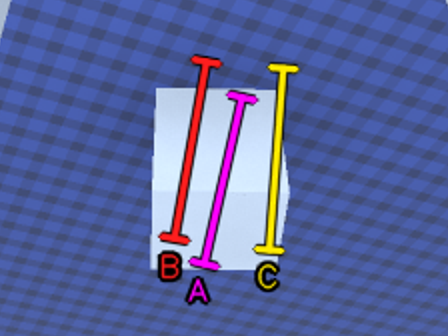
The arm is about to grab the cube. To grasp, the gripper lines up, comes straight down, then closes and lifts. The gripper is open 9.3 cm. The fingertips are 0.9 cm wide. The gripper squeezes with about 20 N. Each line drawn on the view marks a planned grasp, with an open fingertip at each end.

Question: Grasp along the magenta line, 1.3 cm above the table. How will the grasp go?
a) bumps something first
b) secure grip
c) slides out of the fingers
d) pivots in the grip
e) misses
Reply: b
